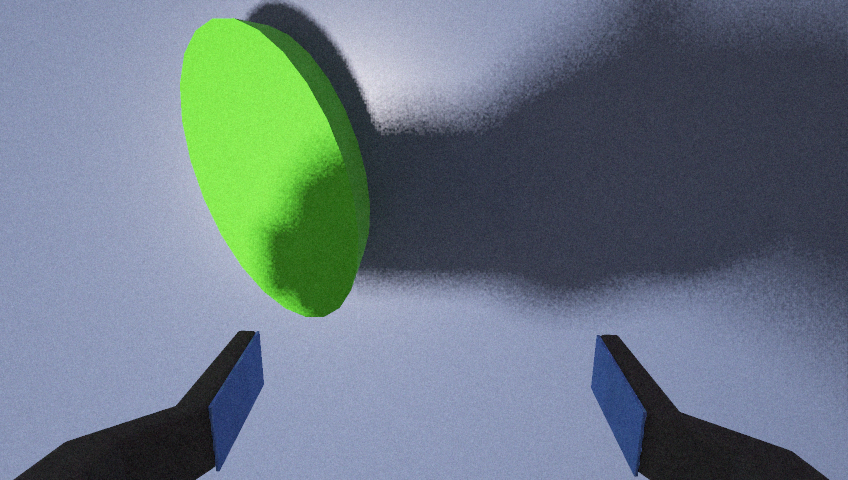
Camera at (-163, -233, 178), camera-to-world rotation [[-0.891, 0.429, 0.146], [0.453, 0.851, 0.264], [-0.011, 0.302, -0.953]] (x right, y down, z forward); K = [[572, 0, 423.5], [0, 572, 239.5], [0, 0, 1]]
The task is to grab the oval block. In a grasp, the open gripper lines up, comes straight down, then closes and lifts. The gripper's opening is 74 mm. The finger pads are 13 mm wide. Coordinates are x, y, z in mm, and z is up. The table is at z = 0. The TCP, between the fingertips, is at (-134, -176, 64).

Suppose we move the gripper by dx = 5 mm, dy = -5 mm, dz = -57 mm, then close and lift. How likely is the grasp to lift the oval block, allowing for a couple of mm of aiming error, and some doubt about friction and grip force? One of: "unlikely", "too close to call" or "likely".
unlikely

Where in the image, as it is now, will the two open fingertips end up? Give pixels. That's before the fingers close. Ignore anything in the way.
(291, 263) and (525, 265)

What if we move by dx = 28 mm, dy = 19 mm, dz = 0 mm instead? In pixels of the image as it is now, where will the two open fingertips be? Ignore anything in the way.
(203, 466) and (513, 470)

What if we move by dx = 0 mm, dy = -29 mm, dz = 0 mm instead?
(188, 246) and (541, 250)

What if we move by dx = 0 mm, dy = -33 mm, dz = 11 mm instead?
(154, 247) and (543, 251)
